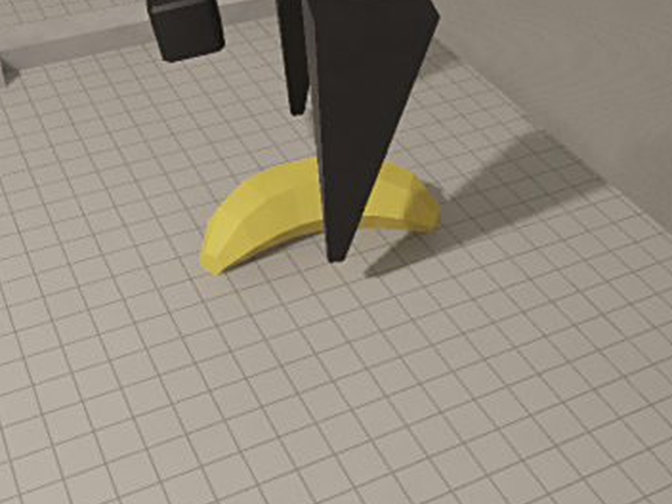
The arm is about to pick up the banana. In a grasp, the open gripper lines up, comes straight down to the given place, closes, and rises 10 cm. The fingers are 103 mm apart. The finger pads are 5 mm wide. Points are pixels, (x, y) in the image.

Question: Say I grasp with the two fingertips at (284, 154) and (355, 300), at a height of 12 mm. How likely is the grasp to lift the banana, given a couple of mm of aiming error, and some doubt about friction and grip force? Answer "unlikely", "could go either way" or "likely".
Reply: likely
